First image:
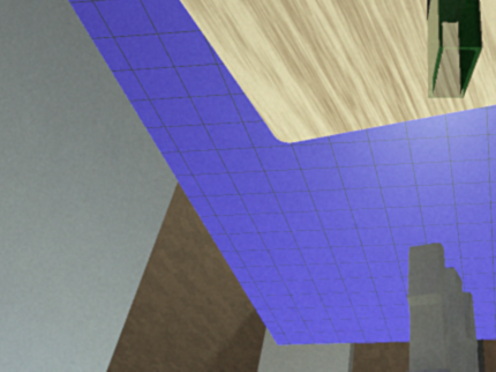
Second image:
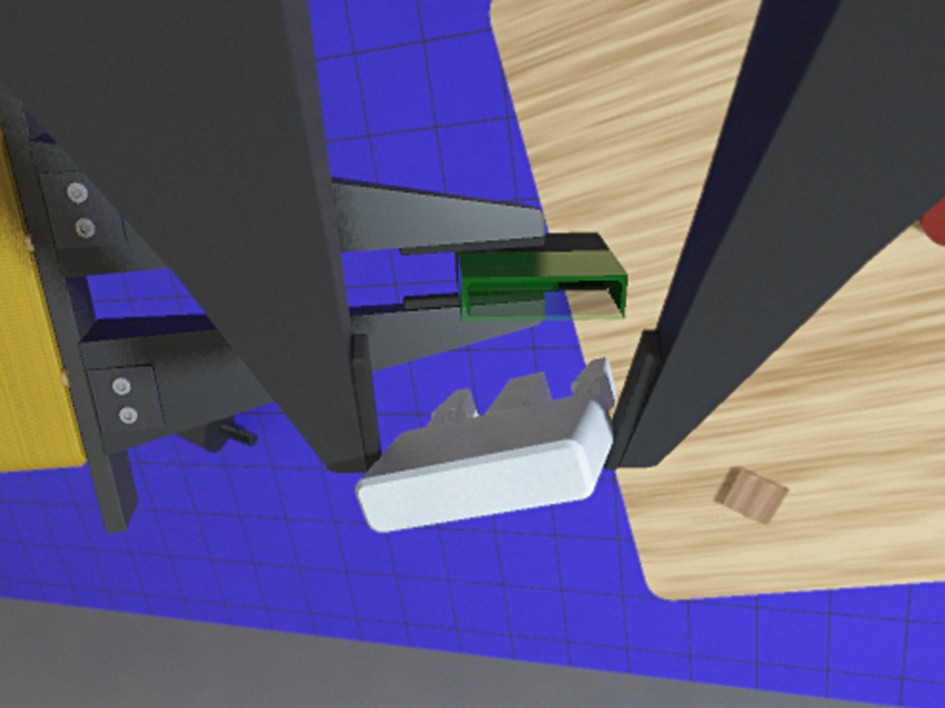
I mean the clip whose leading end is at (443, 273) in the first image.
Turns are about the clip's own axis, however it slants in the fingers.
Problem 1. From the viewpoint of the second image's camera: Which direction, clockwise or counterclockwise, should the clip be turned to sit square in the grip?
clockwise
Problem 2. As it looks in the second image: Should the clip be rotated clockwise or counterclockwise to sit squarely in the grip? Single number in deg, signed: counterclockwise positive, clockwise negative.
-18
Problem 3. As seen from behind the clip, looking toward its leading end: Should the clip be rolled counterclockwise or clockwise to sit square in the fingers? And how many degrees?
18° clockwise
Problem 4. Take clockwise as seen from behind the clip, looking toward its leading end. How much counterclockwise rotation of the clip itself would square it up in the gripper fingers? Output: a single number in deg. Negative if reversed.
-18
